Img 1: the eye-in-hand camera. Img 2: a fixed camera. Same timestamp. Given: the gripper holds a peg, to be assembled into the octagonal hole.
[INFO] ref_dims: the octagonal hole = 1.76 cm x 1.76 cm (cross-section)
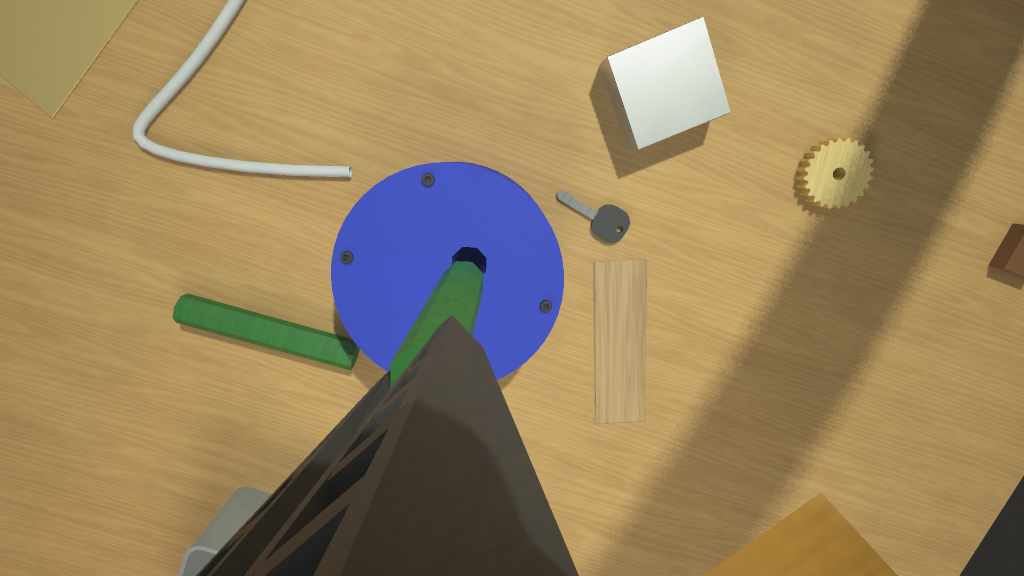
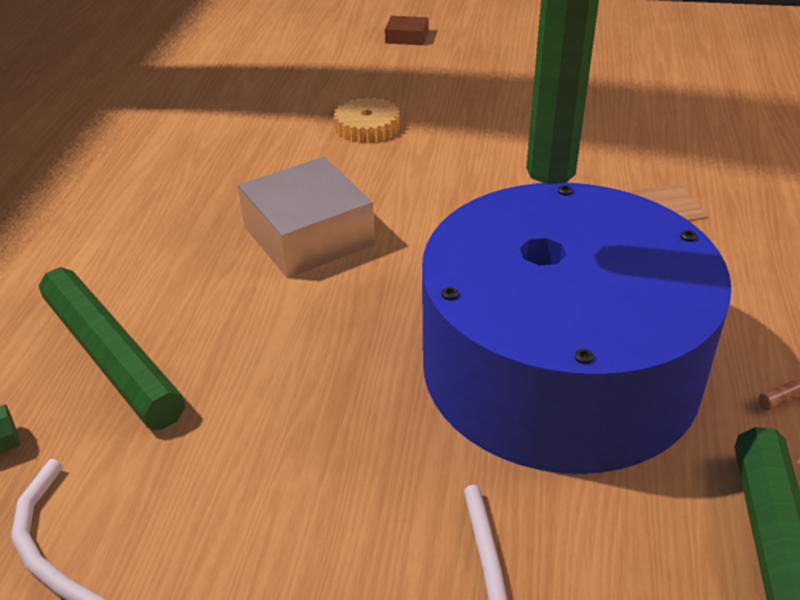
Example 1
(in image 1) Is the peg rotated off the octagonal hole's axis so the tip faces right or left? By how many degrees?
Right, 0.6°
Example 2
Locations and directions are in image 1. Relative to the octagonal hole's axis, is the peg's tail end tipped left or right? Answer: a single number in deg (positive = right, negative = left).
-0.6
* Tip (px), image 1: (463, 280)
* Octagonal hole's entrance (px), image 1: (469, 264)
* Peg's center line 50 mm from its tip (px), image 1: (451, 312)
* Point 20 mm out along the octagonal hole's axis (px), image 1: (466, 272)
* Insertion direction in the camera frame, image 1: [-0.01, -0.24, 0.97]
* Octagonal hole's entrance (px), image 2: (542, 251)
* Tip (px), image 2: (550, 171)
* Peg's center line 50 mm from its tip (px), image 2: (564, 45)
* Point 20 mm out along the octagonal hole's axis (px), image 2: (547, 210)
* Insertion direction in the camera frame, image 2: [0.02, 0.76, 0.65]
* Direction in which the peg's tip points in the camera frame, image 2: [0.02, 0.76, 0.65]
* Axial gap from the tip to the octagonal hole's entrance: 38 mm
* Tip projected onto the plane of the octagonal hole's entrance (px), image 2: (542, 251)
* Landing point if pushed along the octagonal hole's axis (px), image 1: (469, 264)
